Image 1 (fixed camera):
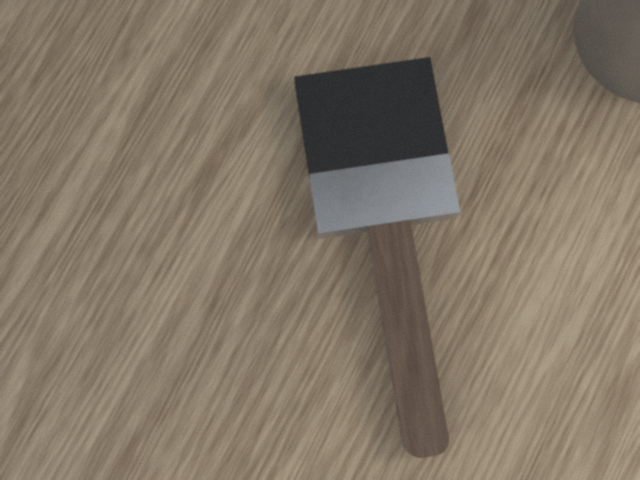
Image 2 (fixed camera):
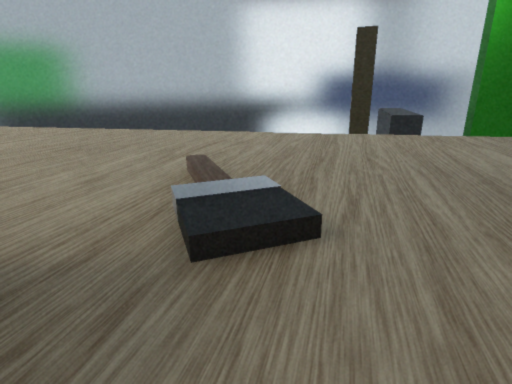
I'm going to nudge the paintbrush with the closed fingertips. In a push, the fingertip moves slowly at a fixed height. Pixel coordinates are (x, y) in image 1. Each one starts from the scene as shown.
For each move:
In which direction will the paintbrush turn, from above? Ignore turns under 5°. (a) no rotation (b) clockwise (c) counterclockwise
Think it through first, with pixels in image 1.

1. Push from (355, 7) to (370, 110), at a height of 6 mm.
Center of mass: (385, 209)
The line of the push goes through the center of mass.
That leaves almost no lever to turn it.
Answer: a

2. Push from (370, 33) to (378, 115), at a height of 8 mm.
Center of mass: (385, 209)
The line of the push goes through the center of mass.
That leaves almost no lever to turn it.
Answer: a
